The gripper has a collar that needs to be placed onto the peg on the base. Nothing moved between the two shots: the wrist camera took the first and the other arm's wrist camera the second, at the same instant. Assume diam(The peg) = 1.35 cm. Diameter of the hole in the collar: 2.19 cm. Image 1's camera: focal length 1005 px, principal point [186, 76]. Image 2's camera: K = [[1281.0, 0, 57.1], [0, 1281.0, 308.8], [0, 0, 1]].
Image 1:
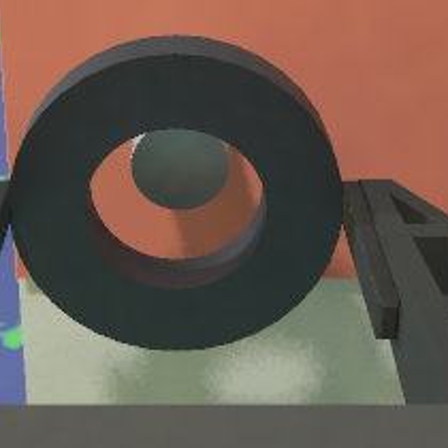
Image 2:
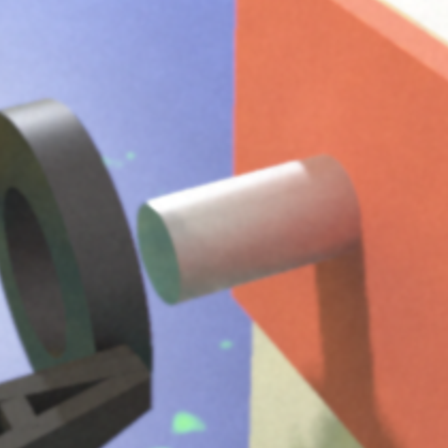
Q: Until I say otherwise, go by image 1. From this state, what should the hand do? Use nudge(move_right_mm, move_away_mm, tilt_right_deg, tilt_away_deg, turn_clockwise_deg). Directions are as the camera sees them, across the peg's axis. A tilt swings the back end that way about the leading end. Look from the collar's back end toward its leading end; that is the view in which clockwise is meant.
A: nudge(0.5, 2.1, 0, 0, 0)
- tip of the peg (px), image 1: [180, 166]
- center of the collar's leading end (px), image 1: [176, 184]
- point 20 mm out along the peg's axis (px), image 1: [179, 241]
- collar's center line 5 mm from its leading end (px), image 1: [176, 203]
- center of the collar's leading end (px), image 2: [86, 258]
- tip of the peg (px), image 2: [157, 254]
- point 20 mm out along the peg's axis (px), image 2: [9, 296]
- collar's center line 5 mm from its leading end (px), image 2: [48, 269]
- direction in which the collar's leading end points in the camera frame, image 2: [0.93, -0.27, 0.25]
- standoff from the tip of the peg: 9.5 mm
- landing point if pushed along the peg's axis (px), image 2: [155, 238]
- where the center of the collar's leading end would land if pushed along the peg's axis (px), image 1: [177, 152]
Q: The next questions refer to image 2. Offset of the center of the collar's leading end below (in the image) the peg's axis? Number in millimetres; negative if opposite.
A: -2.0
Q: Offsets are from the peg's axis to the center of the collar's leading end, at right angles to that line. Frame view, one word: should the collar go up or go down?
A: down
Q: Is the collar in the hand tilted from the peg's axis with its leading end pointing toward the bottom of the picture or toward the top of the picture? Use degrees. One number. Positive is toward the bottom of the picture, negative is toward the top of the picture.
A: 0.0
